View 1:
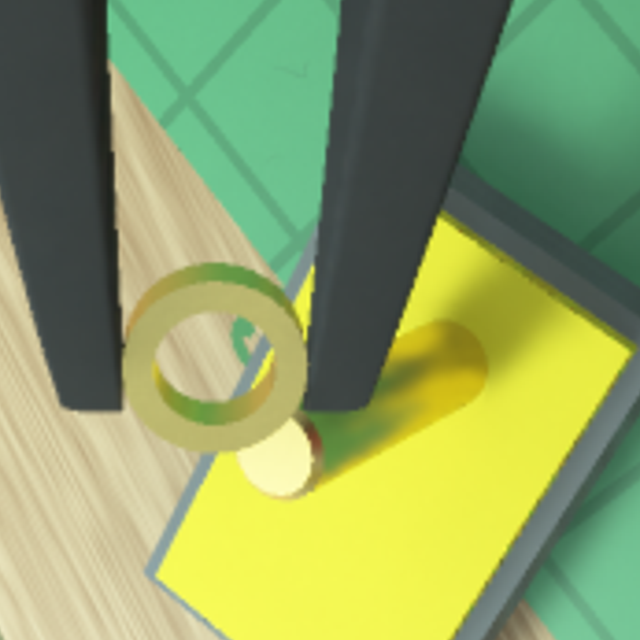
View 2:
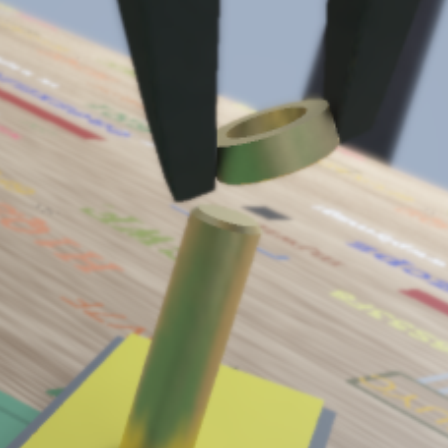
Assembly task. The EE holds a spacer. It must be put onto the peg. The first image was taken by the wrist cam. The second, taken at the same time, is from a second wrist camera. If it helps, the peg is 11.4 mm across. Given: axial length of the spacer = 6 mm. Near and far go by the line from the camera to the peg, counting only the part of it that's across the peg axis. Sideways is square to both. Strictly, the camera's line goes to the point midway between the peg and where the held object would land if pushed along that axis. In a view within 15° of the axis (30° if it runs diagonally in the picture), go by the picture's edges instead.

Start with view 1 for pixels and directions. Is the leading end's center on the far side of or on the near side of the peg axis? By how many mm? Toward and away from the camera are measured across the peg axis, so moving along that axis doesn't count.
Near side, 8.0 mm

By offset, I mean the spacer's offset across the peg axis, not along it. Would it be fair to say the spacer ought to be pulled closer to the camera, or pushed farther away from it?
pushed

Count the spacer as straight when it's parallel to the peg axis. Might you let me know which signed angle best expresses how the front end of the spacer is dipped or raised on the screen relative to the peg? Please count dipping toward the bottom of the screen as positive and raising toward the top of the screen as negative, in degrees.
-22°

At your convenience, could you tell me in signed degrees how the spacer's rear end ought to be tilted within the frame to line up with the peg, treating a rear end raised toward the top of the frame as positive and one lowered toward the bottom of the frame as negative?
+22°
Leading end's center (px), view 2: (278, 161)

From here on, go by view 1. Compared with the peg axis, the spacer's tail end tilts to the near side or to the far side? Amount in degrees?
Near side, 27 degrees

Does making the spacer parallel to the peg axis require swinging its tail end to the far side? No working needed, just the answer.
Yes
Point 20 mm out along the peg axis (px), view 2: (266, 90)

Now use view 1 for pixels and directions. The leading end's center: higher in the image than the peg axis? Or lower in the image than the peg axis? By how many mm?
Higher, 12.5 mm

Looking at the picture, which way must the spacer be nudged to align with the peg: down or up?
Down
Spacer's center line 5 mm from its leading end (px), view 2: (268, 128)
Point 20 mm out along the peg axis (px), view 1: (167, 507)
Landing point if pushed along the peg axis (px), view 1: (280, 319)
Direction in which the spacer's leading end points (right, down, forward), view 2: [0.30, 0.92, 0.24]
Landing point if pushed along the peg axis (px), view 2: (252, 245)
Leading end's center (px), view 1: (214, 347)
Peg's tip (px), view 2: (228, 214)
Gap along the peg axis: 12.7 mm
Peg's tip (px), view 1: (273, 452)
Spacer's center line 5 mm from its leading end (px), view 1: (214, 366)

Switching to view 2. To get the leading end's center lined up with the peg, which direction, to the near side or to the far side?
Far side
